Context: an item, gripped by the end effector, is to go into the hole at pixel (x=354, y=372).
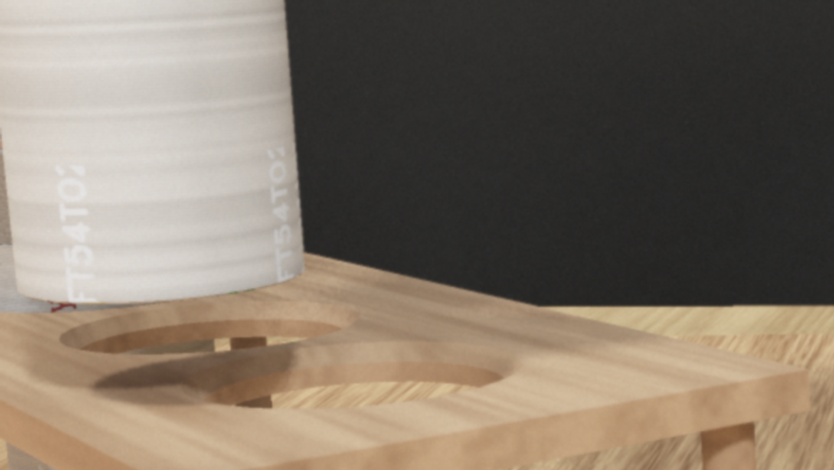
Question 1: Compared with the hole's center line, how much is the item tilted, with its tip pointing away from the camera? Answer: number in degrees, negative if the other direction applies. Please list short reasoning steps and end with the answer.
Tip at (163, 282)
20 mm back along its center line: (143, 65)
If it were straight, that would be at (143, 64)
The difference has a component of 0.1 px toward the camera
At about 0.67 px/mm, that's 0.1 / 0.67 = 0.1 mm
Its top leans asin(0.1 / 20) = 0° that way
=> 0
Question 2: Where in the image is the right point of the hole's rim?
(502, 360)
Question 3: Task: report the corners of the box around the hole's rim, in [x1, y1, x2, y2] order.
[201, 344, 503, 404]
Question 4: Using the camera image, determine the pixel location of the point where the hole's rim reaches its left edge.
(201, 384)
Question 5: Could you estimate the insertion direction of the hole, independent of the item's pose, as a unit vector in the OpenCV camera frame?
[0.04, 0.98, 0.20]
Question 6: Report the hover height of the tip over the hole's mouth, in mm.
9.9
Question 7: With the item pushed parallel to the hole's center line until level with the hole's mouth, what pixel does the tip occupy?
(172, 386)
